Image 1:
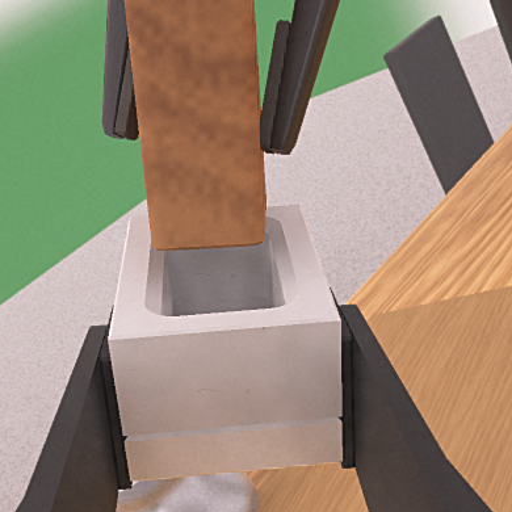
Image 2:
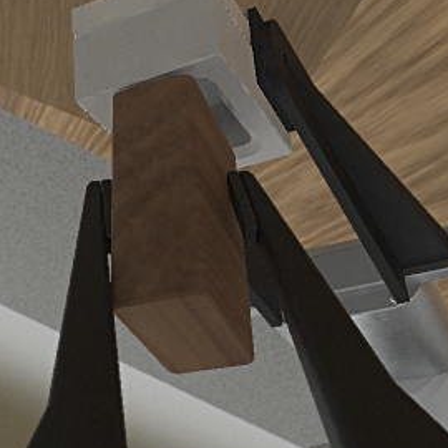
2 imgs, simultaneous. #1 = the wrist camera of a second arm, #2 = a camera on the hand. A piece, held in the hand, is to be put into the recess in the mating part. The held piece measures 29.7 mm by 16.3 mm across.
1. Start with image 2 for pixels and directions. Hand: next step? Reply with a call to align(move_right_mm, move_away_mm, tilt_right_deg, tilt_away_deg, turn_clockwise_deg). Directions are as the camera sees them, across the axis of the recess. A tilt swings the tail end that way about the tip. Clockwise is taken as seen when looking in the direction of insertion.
align(2.8, 6.8, 3, 7, -5)
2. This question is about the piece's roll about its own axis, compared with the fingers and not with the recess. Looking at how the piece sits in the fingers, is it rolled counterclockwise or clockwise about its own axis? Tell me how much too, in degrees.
counterclockwise, 22 degrees
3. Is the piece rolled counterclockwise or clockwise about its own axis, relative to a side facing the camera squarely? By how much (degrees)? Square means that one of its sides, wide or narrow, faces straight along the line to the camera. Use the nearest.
counterclockwise, 18 degrees
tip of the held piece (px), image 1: (214, 223)
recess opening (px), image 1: (219, 259)
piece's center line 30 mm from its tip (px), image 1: (197, 22)
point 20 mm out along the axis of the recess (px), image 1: (208, 129)
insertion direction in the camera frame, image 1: [0.05, 0.88, 0.46]
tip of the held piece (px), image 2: (176, 126)
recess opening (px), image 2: (190, 129)
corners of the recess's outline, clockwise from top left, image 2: (118, 107), (201, 80), (256, 149), (181, 170)
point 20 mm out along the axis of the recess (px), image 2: (200, 217)
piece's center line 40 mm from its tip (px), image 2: (185, 312)
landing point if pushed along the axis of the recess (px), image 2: (174, 114)
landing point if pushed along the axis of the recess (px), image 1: (216, 241)
